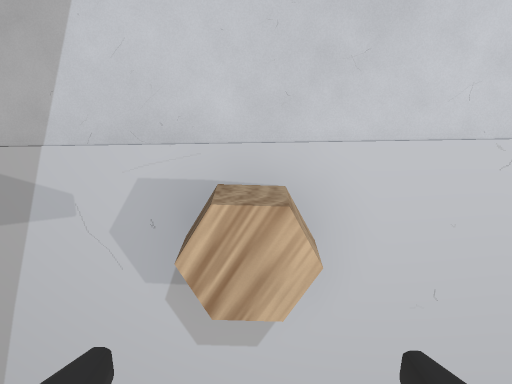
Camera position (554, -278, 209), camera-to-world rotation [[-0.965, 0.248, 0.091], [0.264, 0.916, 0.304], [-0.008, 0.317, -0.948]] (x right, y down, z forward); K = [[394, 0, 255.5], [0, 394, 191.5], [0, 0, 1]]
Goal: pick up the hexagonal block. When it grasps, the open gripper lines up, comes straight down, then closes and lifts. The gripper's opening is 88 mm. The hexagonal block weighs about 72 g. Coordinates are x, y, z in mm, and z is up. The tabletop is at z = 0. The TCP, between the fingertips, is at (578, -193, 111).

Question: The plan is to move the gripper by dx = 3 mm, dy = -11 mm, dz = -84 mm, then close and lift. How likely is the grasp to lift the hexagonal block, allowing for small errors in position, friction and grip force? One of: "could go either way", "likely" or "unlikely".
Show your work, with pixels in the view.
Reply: Open fingertips: (158, 224) and (333, 225)
Their height above the table: 27 mm
Way in: clear.
The fingers overlap it by 6 mm from their tips.
They meet a corner or a slope.
That's too steep for friction to hold.
Answer: unlikely
